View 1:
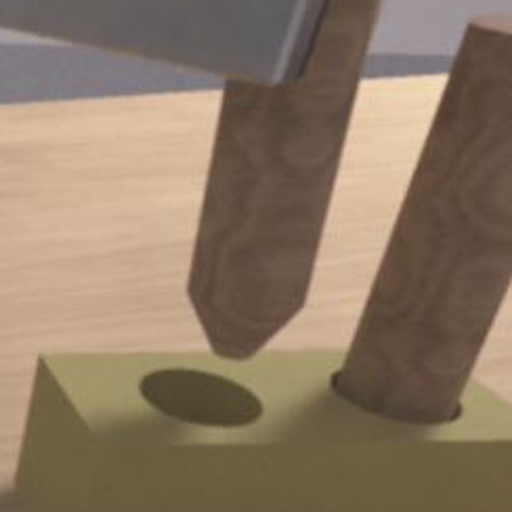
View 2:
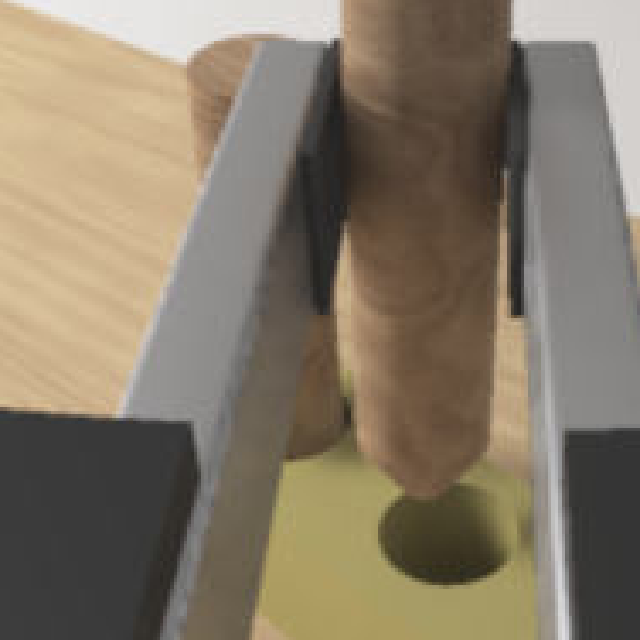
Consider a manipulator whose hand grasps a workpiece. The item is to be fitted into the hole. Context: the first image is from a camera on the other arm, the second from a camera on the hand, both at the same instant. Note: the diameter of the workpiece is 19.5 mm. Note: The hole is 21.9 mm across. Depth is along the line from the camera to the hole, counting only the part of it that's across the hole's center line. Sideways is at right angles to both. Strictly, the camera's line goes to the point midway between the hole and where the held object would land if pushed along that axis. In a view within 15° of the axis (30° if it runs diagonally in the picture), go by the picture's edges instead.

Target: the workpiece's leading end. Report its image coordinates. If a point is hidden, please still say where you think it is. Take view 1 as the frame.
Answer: [232, 351]
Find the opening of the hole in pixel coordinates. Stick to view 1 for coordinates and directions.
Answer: [199, 396]
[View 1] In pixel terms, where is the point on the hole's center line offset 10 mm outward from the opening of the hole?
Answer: [212, 351]
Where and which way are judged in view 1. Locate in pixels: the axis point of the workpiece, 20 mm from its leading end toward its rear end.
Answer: [253, 253]
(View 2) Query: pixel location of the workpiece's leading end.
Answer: [423, 481]
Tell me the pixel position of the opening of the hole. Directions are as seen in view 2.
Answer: [448, 532]
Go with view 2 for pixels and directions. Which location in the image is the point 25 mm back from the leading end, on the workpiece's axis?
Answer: [424, 368]
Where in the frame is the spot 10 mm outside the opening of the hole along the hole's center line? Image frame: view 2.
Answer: [447, 490]
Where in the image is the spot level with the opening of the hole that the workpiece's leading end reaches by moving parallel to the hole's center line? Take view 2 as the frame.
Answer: [425, 521]
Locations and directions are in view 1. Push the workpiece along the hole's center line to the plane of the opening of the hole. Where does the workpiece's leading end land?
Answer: [219, 394]
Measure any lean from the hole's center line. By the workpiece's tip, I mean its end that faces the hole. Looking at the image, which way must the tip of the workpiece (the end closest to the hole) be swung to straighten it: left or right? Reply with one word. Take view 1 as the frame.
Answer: left
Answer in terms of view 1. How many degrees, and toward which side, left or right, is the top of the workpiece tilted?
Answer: 4 degrees, left
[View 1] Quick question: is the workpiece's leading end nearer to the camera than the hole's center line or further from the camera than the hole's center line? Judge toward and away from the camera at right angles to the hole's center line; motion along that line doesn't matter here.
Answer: Further
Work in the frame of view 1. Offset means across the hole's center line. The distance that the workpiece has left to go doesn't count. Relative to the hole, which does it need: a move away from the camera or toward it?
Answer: toward
